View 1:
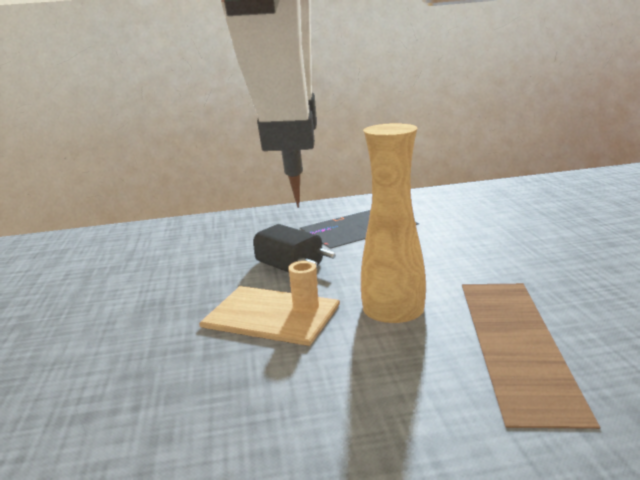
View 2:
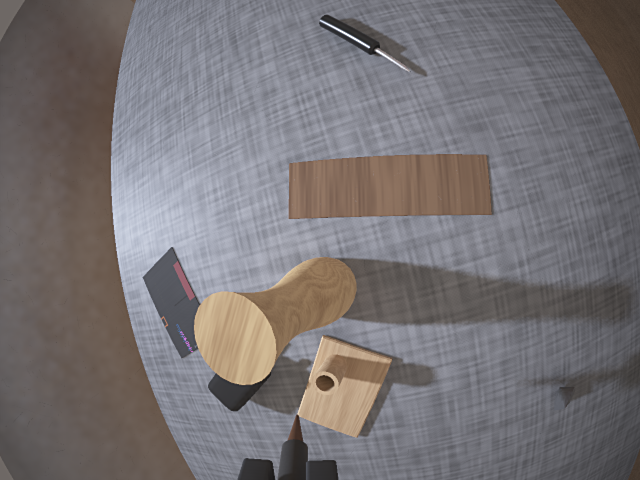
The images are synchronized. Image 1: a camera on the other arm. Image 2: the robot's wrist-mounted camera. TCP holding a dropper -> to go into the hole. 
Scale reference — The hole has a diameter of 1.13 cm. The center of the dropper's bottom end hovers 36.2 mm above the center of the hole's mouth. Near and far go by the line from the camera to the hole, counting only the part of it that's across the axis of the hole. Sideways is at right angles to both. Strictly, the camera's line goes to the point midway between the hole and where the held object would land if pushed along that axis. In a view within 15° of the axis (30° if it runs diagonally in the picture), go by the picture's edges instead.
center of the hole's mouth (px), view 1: x=302, y=266
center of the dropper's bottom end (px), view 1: x=298, y=207
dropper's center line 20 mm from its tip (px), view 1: x=294, y=178
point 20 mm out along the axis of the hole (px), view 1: x=299, y=235
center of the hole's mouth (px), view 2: x=325, y=383
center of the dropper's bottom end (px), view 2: x=297, y=415
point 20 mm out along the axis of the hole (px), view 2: x=314, y=400
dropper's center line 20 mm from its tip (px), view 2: x=295, y=441
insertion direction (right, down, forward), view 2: [0.26, 0.02, 0.97]
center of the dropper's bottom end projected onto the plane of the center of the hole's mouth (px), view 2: x=318, y=382
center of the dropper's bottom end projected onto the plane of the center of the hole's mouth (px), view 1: x=303, y=264

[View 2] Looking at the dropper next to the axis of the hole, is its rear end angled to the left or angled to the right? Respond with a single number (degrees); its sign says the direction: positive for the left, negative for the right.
-15.5

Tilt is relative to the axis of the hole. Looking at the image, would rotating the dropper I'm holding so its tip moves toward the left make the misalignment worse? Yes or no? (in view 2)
Yes

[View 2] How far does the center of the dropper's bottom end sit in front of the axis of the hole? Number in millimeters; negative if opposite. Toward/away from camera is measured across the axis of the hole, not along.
-2

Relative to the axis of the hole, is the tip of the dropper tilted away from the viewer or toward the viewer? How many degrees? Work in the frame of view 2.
8.9° away

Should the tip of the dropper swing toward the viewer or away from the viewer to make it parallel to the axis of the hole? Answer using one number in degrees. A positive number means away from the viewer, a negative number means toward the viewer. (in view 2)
-8.9
